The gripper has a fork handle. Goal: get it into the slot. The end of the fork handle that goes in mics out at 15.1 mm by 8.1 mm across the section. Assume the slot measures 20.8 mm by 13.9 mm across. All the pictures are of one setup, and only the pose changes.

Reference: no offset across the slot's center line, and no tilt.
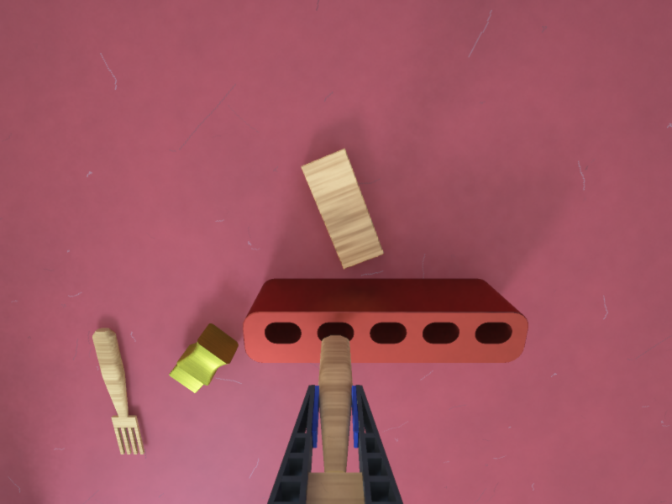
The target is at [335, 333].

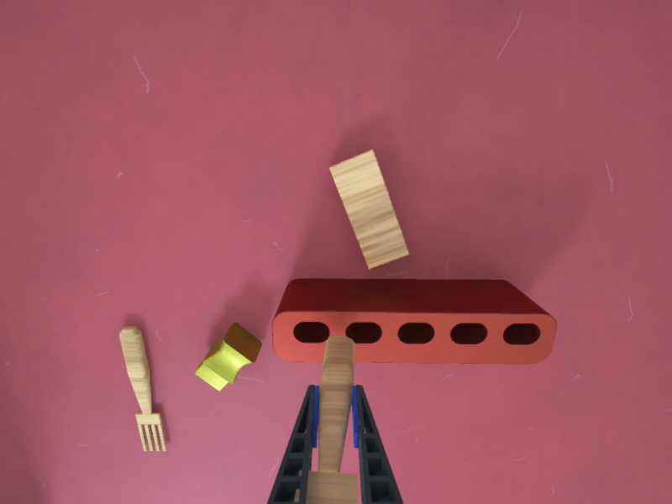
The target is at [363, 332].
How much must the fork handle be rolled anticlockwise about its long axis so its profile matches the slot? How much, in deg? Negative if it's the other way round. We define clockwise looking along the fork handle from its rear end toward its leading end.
0
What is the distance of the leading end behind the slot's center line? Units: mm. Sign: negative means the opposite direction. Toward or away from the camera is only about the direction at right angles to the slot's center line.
-1.2
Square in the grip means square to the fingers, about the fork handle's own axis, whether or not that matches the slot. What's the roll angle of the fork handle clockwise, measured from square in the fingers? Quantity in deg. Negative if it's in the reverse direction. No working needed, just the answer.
0
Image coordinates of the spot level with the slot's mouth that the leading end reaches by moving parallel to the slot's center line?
[340, 332]

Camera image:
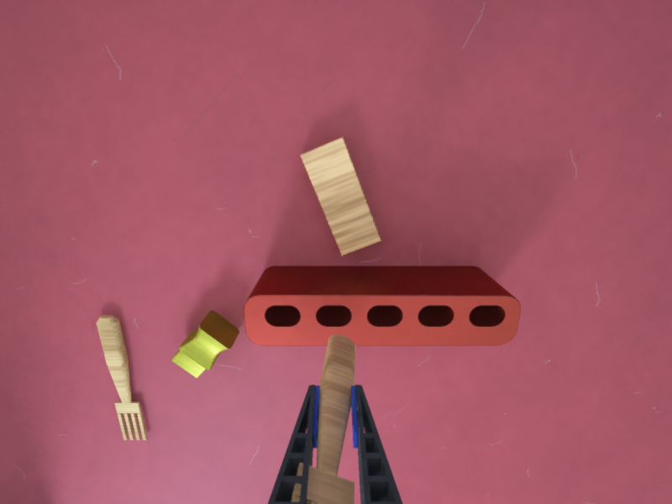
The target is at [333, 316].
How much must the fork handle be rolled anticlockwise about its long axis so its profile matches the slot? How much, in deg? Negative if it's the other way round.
21
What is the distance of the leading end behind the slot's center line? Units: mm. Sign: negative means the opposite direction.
6.5
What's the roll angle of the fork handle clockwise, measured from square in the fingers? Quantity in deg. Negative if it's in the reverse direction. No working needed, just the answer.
21
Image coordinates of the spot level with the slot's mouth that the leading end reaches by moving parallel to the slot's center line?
[341, 325]

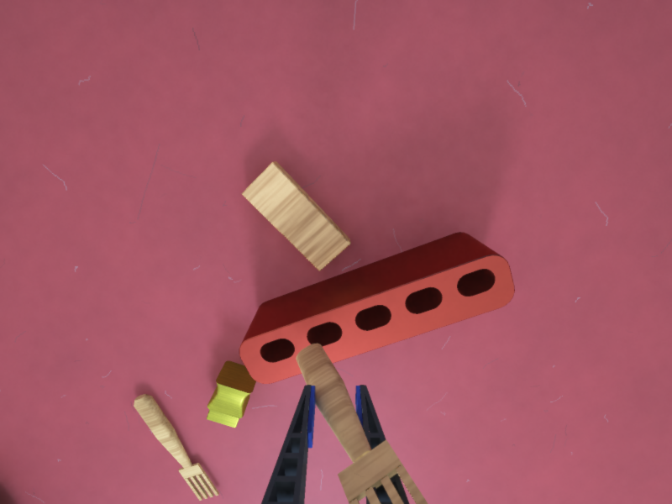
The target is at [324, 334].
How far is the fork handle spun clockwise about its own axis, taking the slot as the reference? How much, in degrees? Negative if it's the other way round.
-3
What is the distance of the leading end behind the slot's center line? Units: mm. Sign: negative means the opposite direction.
3.3
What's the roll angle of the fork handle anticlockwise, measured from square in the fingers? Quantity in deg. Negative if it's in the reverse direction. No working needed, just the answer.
25
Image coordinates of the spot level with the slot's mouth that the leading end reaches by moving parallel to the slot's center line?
[309, 338]

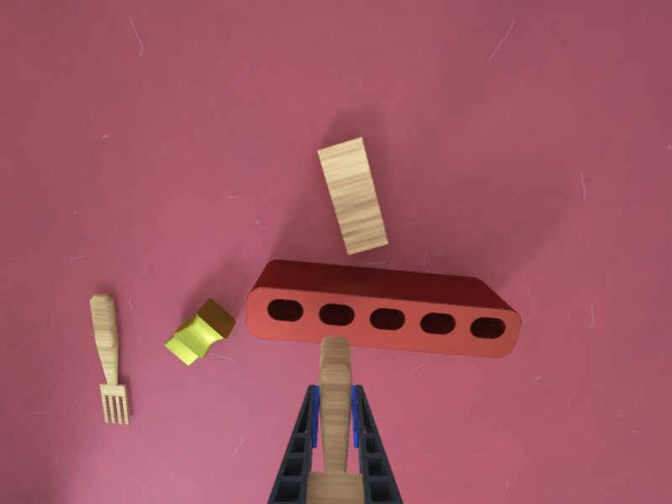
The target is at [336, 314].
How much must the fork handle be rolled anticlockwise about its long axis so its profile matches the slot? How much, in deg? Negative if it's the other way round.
-2
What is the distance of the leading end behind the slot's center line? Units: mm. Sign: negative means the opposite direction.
7.5
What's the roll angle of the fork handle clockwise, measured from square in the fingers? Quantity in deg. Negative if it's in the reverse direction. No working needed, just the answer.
3
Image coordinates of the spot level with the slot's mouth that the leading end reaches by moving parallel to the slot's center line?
[335, 326]

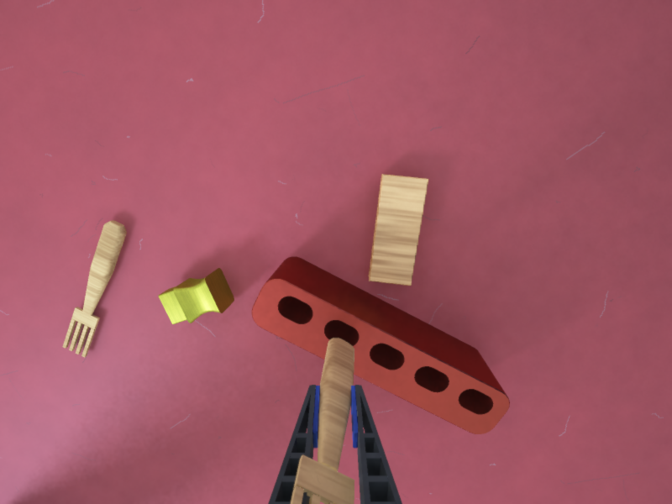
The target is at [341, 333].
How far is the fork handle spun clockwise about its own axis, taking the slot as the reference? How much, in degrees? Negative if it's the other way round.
0
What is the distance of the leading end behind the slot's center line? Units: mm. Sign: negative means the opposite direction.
1.0
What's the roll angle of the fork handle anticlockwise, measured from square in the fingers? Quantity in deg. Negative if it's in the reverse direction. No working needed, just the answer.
-27
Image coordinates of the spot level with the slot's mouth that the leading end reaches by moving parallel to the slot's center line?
[342, 335]

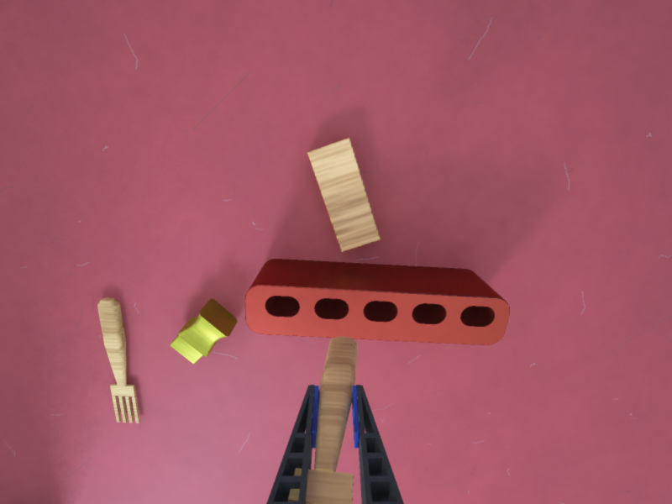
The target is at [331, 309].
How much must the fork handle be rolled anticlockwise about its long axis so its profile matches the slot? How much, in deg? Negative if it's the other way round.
-3
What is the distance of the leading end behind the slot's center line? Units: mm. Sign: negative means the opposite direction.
7.3
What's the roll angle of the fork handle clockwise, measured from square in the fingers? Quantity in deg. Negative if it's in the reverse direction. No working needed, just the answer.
0
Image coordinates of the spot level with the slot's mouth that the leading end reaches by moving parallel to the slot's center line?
[343, 319]

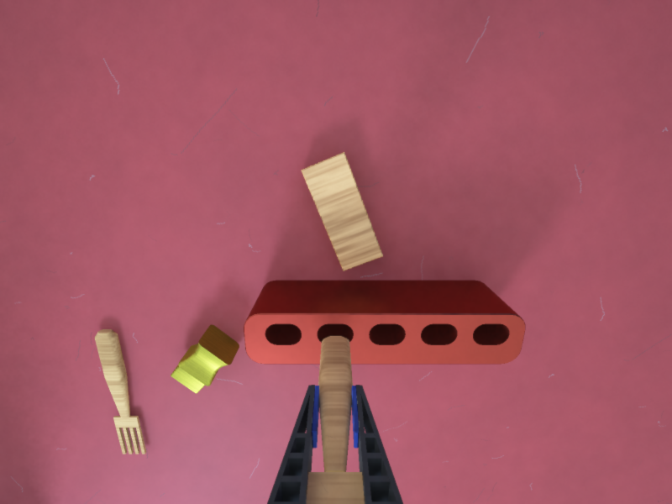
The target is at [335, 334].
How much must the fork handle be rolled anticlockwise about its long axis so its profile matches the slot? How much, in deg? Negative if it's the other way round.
0
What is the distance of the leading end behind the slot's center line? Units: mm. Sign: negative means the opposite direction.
-2.0
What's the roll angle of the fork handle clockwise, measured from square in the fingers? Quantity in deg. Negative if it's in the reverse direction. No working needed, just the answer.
0
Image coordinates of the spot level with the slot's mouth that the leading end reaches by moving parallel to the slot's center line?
[335, 331]
